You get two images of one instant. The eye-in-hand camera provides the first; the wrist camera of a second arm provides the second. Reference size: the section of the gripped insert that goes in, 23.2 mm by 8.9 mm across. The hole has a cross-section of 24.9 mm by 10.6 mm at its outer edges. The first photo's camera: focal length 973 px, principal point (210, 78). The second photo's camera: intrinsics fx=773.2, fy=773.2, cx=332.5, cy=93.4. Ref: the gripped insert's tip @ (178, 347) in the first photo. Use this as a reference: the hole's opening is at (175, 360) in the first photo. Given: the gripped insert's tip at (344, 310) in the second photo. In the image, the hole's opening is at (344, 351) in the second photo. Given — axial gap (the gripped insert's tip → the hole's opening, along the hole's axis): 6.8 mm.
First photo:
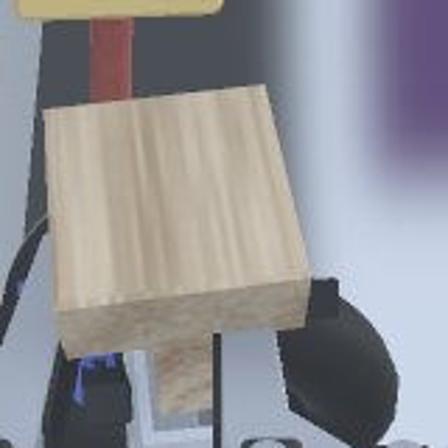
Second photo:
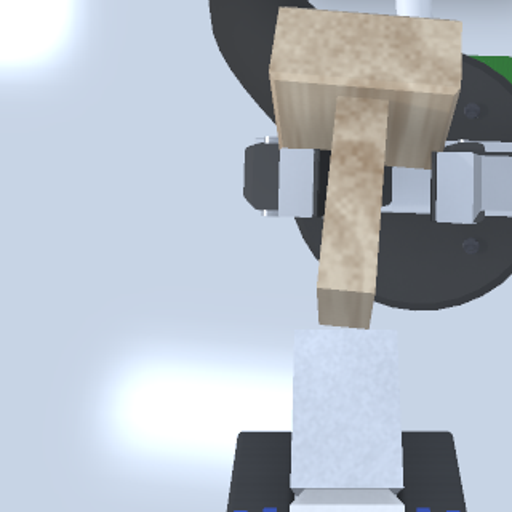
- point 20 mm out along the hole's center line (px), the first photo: (183, 306)
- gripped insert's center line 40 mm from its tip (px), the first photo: (170, 220)
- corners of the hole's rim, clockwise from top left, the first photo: (139, 300), (195, 295), (215, 425), (153, 432)
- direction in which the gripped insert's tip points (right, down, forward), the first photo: [0.00, 0.66, 0.75]
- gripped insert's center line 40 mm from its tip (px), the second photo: (363, 99)
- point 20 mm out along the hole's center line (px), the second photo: (343, 232)
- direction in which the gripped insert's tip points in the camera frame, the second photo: [-0.10, 0.86, -0.50]
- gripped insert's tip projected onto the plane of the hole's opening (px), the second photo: (345, 352)
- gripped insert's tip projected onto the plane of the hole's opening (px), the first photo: (175, 364)
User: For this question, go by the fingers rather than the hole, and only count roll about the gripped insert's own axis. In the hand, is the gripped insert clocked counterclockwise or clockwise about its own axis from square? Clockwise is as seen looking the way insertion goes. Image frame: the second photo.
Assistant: counterclockwise
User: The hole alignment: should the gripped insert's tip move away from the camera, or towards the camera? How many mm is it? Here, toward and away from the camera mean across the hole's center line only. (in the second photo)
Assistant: towards, 1 mm
